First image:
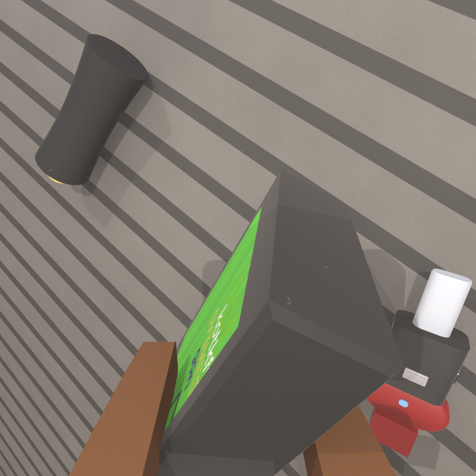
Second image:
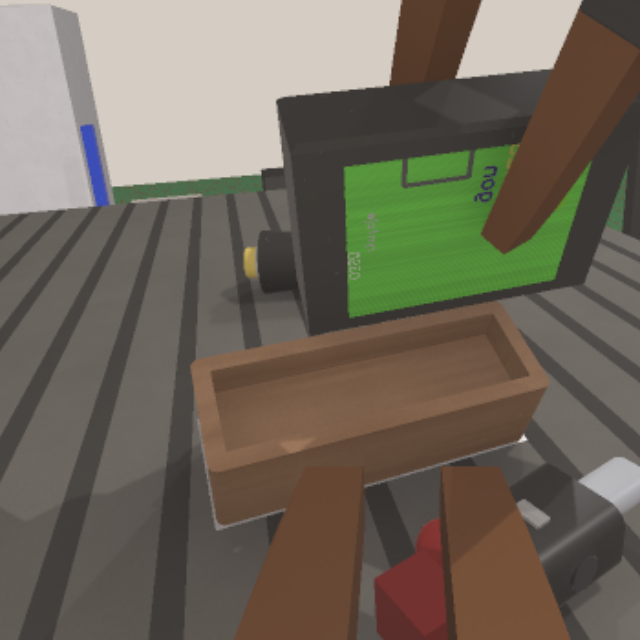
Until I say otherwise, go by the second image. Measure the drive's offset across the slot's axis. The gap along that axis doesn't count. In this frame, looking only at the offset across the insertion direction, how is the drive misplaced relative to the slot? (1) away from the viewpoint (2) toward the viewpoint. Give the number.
1
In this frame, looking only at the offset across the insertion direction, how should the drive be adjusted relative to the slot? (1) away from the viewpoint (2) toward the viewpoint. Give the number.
2
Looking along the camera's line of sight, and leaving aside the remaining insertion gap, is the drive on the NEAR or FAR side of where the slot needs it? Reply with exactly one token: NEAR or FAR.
FAR
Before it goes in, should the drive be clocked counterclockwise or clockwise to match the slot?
counterclockwise
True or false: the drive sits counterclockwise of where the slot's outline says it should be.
False.
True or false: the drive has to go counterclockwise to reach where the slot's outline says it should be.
True.
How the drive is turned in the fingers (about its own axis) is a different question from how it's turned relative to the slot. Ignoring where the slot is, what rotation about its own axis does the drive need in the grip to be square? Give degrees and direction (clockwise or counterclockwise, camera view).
26° counterclockwise
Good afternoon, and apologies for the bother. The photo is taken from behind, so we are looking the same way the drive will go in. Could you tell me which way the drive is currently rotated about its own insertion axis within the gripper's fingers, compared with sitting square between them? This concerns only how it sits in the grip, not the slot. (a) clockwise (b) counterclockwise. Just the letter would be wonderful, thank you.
a
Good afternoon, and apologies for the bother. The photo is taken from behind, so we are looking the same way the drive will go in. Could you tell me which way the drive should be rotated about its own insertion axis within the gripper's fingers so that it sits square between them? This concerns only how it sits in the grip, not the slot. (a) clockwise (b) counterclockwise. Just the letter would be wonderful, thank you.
b
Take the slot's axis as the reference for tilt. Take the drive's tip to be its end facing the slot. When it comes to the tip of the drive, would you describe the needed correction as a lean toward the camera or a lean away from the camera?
Toward
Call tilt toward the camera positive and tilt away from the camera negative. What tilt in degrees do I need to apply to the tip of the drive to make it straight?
+2°
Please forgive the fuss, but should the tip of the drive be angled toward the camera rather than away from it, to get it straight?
Yes
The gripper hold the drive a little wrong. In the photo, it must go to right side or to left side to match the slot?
Left side
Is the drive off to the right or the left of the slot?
It's off to the right.
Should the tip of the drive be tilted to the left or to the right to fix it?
The tip should be tilted to the left.
